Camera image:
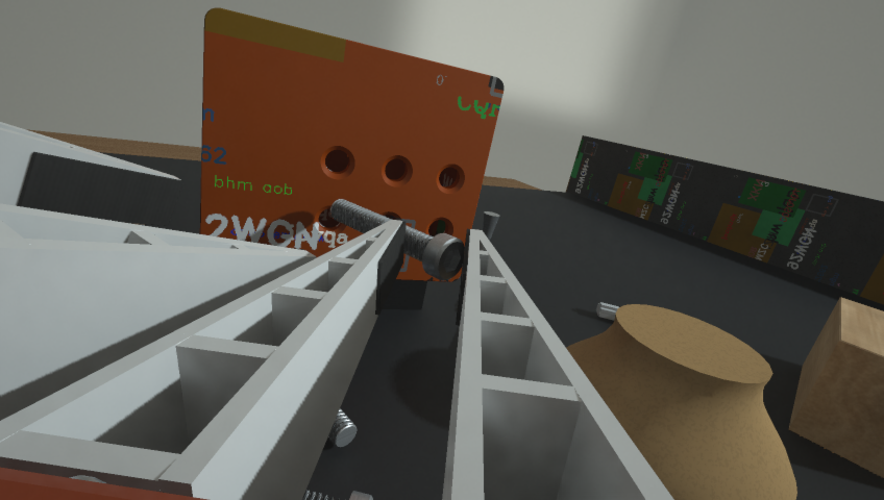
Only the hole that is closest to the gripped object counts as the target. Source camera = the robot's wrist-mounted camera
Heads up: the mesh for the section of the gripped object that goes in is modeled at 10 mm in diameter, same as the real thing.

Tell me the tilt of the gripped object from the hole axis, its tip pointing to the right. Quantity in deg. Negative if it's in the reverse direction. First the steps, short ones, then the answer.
Tip at [339, 209]
50 mm back along its center line: [419, 245]
If it were straight, that would be at [356, 252]
The difference has a component of 63.3 px to the right
At about 2.9 px/mm, that's 63.3 / 2.9 = 21.8 mm
Its rear end leans asin(21.8 / 50) = 26° that way, so its tip points to the left
=> -26

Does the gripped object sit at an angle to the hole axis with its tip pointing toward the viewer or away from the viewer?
Toward

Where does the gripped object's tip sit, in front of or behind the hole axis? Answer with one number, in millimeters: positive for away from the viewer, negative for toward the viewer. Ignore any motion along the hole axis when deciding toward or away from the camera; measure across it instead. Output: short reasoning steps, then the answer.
Tip at [339, 209], hole at [330, 221]
Gap along the axis ≈ 9.5 mm
Pushed straight in, it lands at [336, 203]
Its miss has a component of 14.9 px toward the viewer
Scale that way ≈ 2.12 px/mm
Offset = 14.9 / 2.12 = 7.0 mm
=> -7.0

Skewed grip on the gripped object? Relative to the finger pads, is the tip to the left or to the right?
Left

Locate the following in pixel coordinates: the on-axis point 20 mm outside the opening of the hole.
[335, 235]

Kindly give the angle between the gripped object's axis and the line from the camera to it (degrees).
38

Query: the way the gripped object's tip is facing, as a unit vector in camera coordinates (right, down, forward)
[-0.72, -0.32, 0.61]

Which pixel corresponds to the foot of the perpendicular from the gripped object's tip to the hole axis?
[333, 227]
